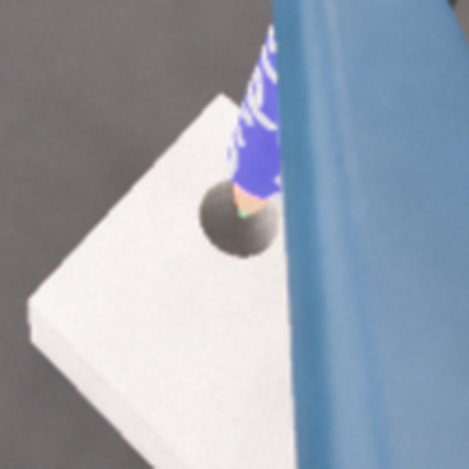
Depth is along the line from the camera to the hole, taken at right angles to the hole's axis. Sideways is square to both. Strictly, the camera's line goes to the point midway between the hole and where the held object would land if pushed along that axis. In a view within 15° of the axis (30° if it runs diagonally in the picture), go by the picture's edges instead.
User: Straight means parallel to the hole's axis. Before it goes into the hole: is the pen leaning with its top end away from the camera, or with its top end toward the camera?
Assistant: away
